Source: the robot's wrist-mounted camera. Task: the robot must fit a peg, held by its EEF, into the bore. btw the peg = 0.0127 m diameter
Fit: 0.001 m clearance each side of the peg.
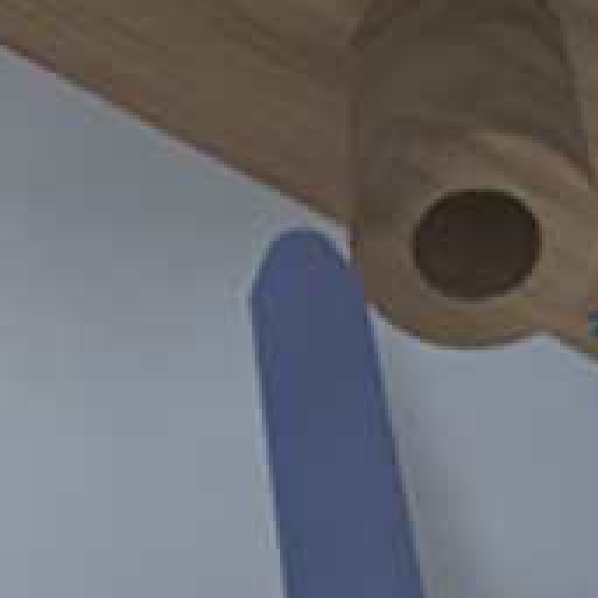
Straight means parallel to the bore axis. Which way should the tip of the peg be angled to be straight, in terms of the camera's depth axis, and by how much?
Away from the camera, 4°

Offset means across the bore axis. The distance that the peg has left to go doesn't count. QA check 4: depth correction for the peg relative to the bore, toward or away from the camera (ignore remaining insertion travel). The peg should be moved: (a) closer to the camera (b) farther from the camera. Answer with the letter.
b

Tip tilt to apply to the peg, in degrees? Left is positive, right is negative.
-6°

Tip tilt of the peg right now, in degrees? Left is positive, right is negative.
+6°

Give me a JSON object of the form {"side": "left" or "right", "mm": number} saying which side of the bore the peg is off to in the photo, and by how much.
{"side": "left", "mm": 19.7}

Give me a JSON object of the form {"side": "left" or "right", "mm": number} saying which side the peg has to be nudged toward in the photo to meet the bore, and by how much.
{"side": "right", "mm": 19.7}

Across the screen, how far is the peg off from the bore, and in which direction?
19.7 mm to the left
